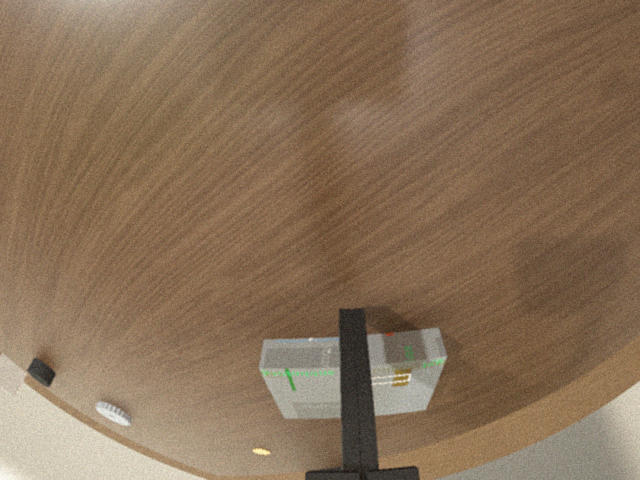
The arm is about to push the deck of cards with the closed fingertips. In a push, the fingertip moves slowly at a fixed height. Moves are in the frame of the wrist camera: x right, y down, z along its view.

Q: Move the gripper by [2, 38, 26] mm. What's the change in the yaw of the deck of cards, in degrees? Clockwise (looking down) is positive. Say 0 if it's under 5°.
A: 0
